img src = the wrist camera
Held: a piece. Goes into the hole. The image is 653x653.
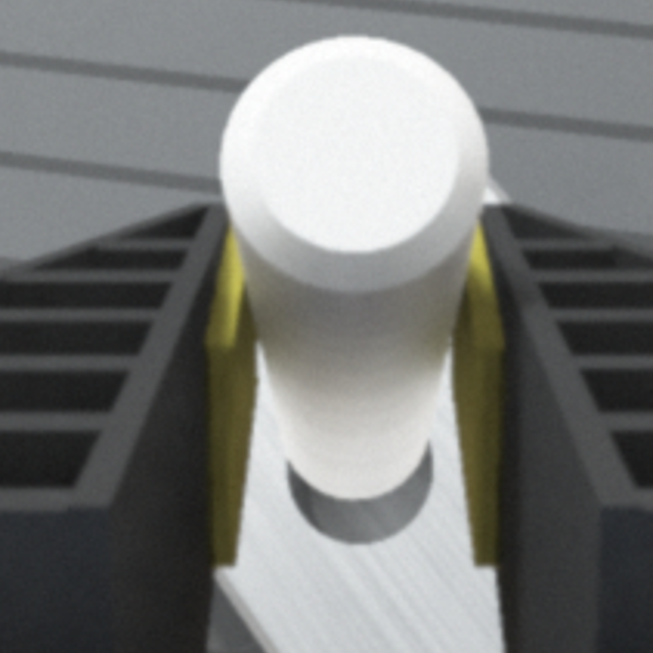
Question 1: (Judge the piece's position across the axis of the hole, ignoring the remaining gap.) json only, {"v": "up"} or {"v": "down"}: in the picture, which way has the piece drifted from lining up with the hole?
{"v": "down"}
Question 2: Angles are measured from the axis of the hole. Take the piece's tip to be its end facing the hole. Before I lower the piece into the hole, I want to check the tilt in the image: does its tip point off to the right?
No
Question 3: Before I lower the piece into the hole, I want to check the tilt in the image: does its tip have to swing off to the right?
Yes
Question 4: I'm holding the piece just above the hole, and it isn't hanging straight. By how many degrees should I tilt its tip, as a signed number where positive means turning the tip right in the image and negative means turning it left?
7°
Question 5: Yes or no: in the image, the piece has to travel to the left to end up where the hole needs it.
Yes
